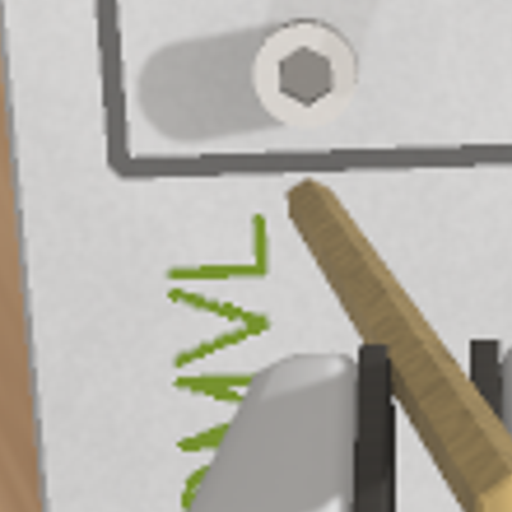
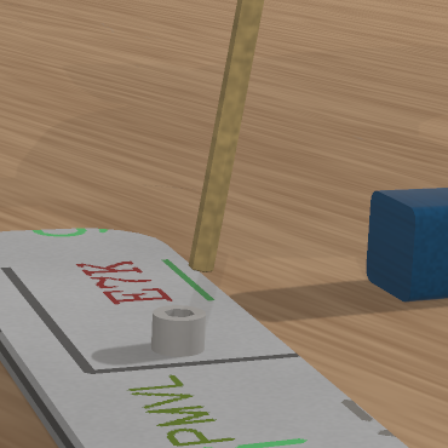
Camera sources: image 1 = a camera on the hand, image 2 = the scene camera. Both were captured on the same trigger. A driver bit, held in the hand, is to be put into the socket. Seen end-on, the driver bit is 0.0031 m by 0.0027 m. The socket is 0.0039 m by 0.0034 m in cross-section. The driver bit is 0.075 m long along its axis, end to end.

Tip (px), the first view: (309, 201)
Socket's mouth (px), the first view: (305, 76)
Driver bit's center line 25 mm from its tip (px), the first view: (354, 271)
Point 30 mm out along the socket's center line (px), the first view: (283, 126)
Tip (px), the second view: (200, 269)
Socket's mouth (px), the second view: (179, 312)
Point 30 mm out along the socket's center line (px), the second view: (189, 79)
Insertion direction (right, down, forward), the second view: [-0.08, 0.97, 0.22]
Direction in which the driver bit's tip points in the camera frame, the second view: [-0.21, 0.96, 0.17]
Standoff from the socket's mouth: 8 mm
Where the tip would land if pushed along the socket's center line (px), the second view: (197, 329)
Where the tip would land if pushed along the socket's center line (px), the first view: (313, 185)
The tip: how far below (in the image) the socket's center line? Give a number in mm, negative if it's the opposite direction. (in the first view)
7
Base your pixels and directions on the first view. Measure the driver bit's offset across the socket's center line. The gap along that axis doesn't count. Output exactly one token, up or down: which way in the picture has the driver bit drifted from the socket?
down
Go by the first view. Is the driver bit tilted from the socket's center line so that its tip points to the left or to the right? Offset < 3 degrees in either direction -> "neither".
Left
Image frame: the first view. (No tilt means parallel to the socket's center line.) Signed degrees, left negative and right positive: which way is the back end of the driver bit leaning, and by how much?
+8°
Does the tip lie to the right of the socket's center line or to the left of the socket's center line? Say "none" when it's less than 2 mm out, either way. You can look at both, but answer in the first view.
none
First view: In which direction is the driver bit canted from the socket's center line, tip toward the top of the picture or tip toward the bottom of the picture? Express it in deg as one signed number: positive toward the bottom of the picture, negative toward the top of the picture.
-1
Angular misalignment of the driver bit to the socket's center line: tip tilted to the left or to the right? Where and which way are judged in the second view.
Left
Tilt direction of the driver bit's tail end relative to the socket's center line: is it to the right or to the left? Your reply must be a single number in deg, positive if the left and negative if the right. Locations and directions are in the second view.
-8
